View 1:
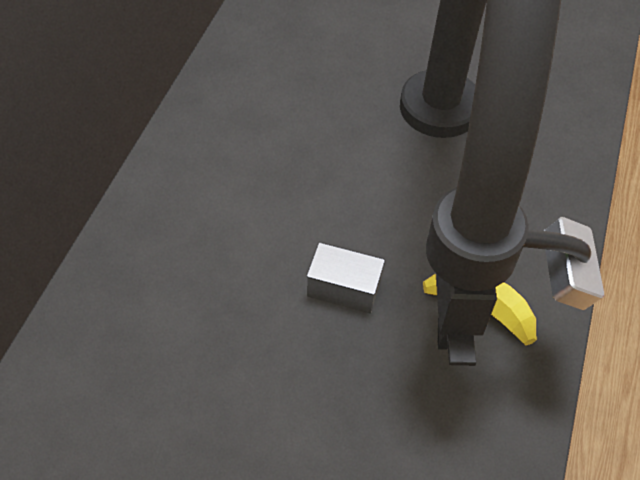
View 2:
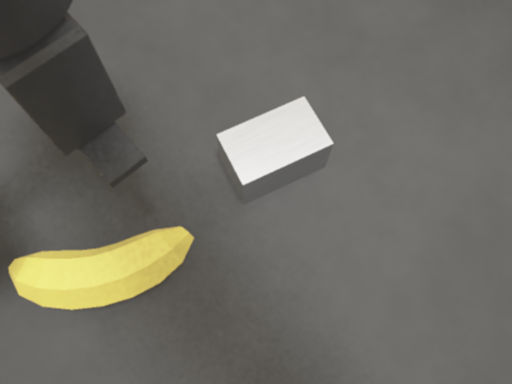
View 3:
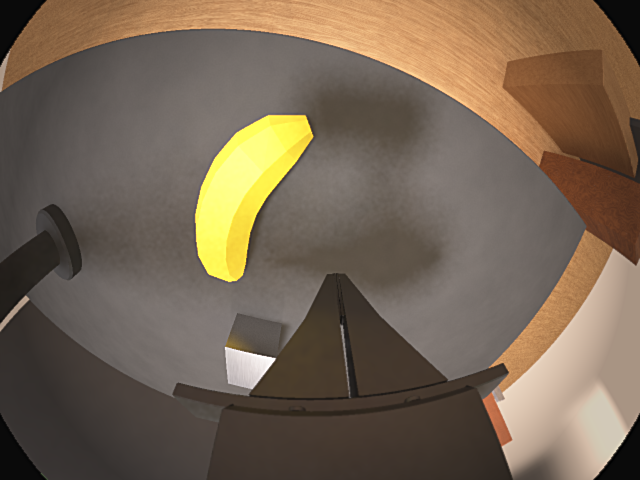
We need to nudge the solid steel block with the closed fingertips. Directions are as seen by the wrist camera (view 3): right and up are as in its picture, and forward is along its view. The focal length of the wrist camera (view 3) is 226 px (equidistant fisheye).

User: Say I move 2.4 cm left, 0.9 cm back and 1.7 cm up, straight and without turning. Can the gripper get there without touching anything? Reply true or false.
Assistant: true

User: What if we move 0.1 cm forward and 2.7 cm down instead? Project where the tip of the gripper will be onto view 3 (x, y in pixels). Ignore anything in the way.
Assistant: (335, 320)

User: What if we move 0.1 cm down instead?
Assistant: (335, 279)

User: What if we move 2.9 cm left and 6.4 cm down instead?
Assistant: (290, 369)

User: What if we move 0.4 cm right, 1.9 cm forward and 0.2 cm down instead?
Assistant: (339, 276)

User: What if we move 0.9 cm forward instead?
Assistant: (334, 275)
